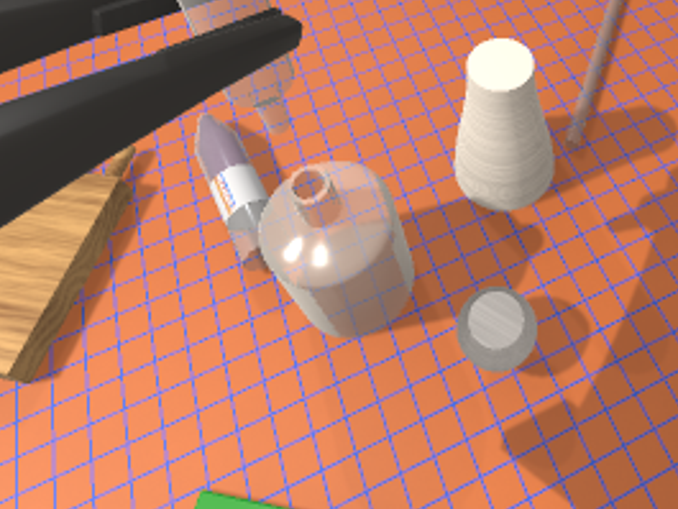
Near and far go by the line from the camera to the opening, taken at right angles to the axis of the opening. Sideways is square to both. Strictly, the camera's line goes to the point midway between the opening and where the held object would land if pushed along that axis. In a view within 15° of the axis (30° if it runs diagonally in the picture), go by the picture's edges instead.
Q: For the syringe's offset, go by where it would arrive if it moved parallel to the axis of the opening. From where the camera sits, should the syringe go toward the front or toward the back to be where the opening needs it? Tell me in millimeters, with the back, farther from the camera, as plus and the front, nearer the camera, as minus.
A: +2.0 mm
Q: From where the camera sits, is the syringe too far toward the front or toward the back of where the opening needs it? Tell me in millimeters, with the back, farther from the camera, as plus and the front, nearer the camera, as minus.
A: -2.0 mm
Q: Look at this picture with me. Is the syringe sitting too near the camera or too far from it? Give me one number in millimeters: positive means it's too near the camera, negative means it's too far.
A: +2.0 mm
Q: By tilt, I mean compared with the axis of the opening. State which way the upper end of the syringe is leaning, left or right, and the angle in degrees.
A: Right, 2.4 degrees
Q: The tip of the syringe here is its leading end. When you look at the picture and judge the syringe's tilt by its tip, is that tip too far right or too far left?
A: The tip is too far left.
